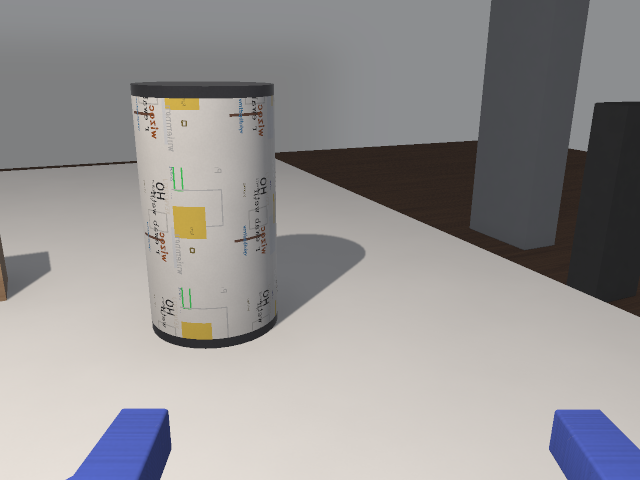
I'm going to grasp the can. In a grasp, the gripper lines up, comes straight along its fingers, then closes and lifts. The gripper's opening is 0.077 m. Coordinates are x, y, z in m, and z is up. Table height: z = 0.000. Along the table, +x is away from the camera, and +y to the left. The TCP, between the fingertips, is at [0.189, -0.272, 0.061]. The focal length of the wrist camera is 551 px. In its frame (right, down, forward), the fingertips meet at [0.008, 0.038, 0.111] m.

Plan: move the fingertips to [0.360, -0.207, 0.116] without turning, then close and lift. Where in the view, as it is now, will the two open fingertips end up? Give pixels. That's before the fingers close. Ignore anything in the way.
[118, 97] and [283, 98]

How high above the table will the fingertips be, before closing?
0.116 m

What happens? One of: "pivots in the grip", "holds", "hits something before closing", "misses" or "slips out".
holds

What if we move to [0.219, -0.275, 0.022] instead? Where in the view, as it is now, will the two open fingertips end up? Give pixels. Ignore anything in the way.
[220, 479] and [499, 479]

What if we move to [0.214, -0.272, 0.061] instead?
[196, 366] and [511, 366]

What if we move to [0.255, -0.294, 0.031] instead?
[295, 381] and [526, 381]

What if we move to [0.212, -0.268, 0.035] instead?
[187, 458] and [487, 458]

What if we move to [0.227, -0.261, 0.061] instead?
[165, 339] and [454, 340]
